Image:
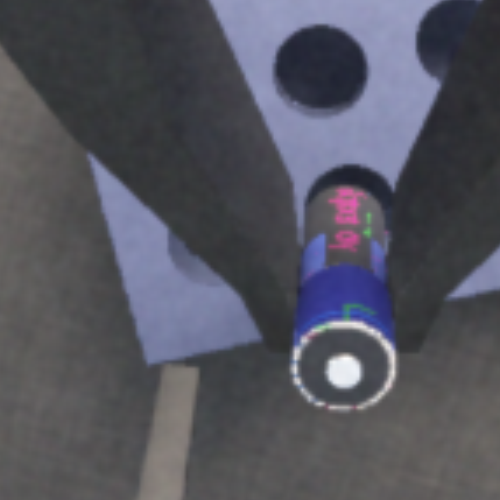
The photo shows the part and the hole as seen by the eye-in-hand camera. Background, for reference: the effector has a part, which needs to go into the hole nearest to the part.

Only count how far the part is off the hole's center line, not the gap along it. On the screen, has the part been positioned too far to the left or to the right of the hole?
It has been positioned too far to the left.
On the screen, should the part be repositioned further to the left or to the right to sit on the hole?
It should be repositioned further to the right.
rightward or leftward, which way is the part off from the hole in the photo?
leftward
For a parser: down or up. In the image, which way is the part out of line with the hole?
down
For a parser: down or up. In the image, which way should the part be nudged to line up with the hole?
up
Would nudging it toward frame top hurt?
No
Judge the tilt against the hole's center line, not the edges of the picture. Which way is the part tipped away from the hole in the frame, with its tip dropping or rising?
rising
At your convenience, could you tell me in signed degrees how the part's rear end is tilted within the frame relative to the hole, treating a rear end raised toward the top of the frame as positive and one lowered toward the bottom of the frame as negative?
-12°
